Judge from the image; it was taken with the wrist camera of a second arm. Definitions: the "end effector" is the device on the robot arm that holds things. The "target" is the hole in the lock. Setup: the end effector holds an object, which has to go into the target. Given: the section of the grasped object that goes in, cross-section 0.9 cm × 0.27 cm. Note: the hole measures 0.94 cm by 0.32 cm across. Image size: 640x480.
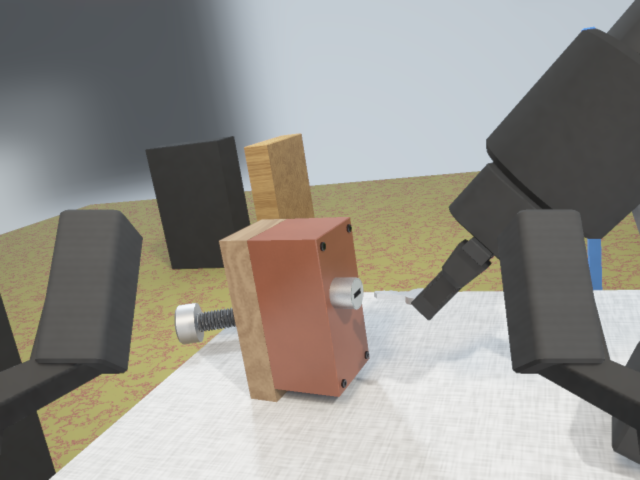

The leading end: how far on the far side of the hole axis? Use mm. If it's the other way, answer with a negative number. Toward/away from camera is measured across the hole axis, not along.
1

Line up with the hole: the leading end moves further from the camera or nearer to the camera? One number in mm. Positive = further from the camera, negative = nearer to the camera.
-1
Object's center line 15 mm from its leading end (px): [401, 295]
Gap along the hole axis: 10 mm

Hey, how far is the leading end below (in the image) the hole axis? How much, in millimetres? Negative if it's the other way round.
0
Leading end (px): [374, 293]
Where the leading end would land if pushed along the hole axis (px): [358, 293]

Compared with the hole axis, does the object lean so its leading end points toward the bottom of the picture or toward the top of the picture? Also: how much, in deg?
1° up
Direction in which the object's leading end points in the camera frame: [-0.89, -0.01, 0.46]
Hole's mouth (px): [357, 293]

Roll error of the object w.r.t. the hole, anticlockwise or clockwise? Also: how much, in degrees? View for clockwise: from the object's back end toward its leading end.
Unclear from this view: somewhere between 29° clockwise and 0°. A closer look or another angle would help.
